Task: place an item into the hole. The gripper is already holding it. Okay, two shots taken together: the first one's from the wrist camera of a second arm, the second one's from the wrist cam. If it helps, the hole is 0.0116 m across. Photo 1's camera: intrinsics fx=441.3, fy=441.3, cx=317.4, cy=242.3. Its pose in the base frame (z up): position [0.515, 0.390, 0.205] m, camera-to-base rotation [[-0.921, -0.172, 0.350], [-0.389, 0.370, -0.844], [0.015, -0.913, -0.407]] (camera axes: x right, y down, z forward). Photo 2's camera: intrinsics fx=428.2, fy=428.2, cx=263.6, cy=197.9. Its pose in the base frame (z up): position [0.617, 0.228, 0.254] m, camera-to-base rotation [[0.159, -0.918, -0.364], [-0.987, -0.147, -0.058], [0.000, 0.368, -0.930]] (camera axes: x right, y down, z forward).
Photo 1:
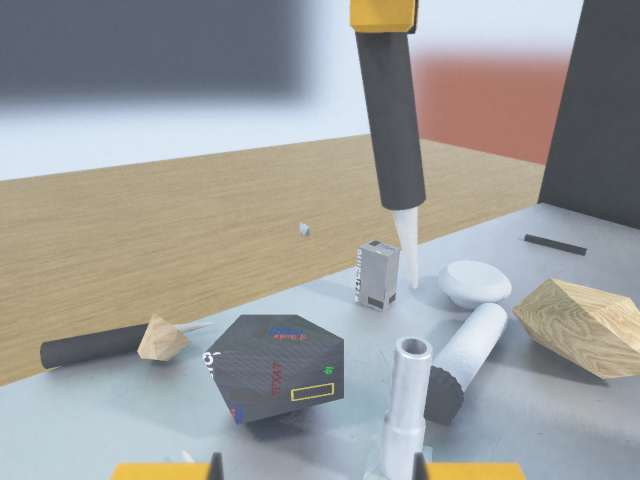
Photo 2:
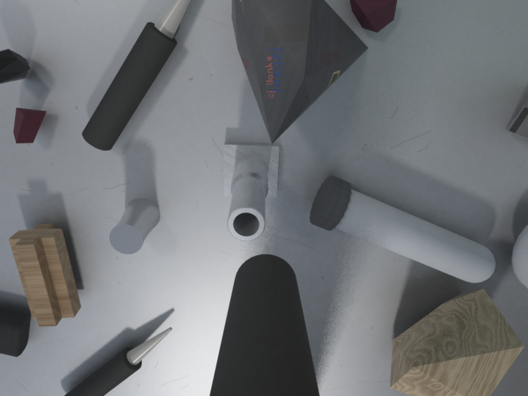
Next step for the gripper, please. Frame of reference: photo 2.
Swing the item's tail end 12.5° farther from the camera, pivoting on its tip. Shift the item 8 mm left and 3 mm farther from the camera. Then slide it straight in.
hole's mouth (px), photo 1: (414, 346)
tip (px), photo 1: (415, 287)
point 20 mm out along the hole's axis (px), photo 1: (418, 308)
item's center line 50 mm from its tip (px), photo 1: (400, 178)
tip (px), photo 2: (265, 246)
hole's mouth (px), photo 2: (246, 224)
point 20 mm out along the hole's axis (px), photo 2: (244, 245)
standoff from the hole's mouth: 25 mm
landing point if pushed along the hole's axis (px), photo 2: (265, 219)
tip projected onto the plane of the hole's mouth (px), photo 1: (409, 334)
